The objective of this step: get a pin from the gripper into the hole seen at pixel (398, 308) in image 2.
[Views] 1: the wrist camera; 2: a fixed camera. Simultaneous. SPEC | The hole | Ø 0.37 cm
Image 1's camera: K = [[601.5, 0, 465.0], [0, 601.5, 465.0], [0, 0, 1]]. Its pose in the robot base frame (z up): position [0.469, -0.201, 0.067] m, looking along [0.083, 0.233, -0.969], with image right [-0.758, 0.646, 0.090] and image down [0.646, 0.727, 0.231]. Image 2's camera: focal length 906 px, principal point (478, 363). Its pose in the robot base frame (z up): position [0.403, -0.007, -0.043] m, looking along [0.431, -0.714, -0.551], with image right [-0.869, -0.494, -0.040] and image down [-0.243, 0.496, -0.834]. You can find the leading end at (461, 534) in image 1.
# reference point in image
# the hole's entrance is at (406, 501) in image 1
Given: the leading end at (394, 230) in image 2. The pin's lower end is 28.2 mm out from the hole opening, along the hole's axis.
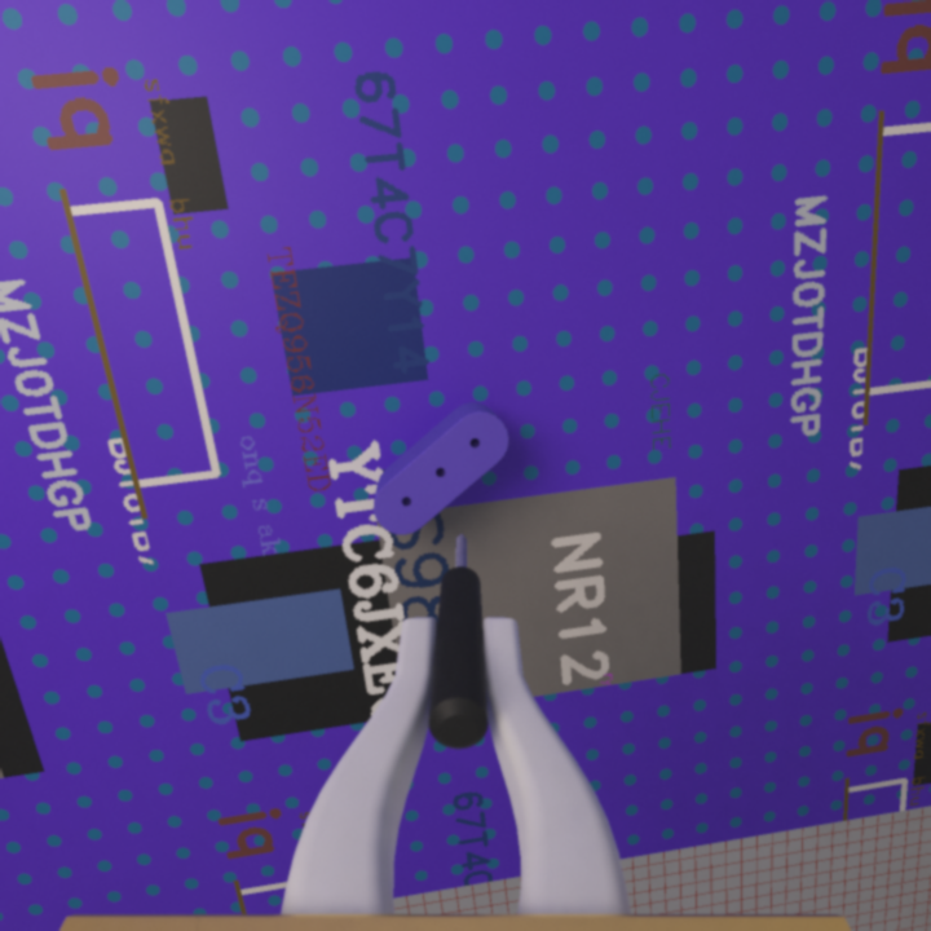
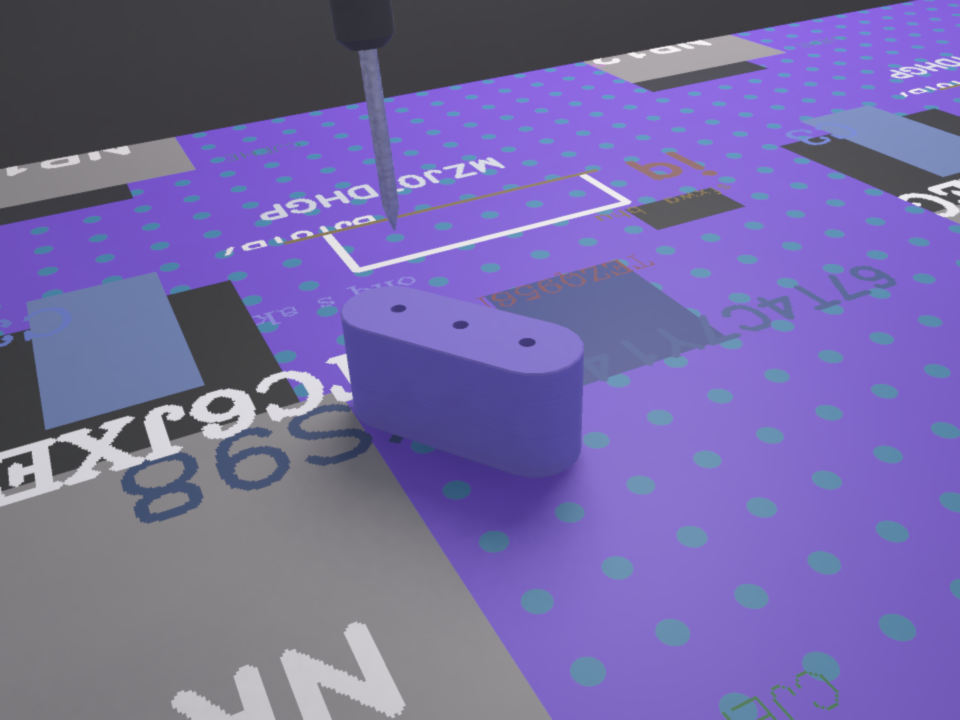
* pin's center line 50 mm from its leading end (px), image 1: (460, 608)
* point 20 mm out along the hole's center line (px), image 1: (406, 518)
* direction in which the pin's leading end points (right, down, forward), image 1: [0.00, -0.26, 0.97]
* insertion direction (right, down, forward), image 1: [-0.09, -0.23, 0.97]
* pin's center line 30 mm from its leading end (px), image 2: (371, 74)
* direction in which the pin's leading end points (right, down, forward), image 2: [0.10, 0.87, 0.48]
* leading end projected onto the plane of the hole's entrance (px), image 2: (406, 350)
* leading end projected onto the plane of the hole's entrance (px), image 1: (455, 508)

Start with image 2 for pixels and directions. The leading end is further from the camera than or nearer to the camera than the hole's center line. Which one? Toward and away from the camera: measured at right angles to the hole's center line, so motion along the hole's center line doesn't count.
nearer

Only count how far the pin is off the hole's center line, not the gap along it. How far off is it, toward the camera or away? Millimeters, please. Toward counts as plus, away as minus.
+18 mm

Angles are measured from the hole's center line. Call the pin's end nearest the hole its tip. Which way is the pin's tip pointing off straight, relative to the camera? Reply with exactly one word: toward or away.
toward

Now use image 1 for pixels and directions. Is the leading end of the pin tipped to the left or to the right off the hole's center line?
right

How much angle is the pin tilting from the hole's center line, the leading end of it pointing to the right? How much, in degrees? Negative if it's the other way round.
5
